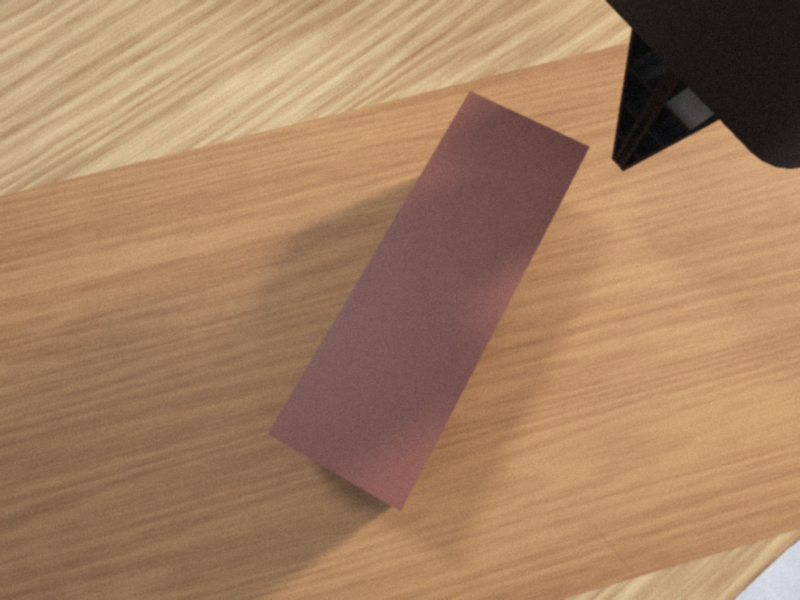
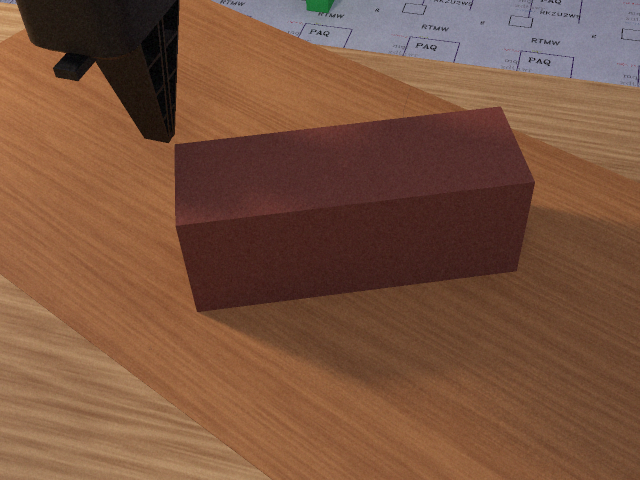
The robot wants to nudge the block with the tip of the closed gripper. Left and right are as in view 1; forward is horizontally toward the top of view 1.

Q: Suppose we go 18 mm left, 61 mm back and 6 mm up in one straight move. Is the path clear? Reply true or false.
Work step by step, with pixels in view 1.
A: Path of the gripper's tip: [629, 156] to [607, 275]
Height above the table: 61 mm to 68 mm
Nothing is in the way.
Answer: true
